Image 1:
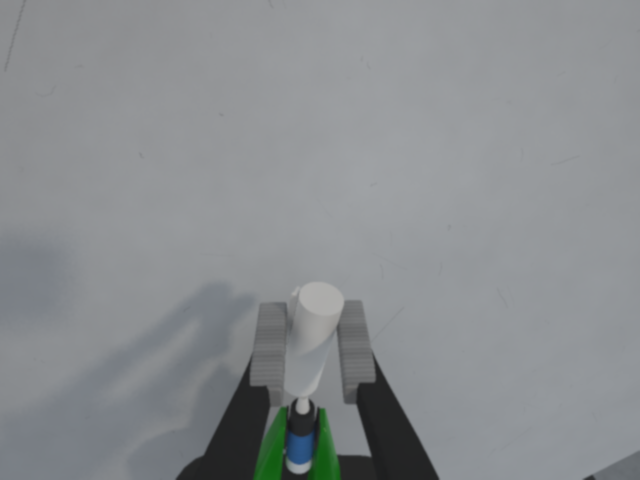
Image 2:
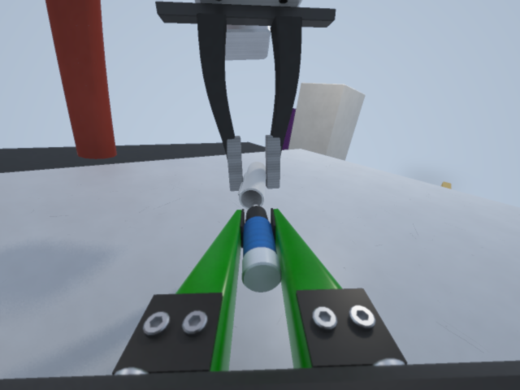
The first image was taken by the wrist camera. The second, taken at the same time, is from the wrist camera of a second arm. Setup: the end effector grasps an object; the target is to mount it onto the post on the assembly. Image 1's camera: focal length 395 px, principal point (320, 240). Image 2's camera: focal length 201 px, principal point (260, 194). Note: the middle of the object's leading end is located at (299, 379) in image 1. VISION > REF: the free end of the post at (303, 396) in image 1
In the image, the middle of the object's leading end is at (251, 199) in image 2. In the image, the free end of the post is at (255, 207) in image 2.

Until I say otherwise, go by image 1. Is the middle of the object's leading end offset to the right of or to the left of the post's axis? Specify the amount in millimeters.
left, 2 mm

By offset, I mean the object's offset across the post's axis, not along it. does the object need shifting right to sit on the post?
yes

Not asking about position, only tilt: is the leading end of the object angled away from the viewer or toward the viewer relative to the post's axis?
away

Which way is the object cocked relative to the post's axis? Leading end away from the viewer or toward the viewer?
away

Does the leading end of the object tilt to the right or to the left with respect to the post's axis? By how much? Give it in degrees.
left, 7 degrees

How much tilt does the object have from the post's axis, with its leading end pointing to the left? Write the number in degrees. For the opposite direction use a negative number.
7
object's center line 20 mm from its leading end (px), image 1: (307, 349)
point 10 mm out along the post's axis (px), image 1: (304, 381)
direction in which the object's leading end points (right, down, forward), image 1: [-0.19, 0.78, 0.59]
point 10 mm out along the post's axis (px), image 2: (254, 199)
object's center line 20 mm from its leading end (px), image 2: (254, 185)
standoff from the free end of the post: 11 mm
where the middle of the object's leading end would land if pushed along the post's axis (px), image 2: (251, 207)
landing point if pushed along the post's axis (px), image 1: (298, 395)
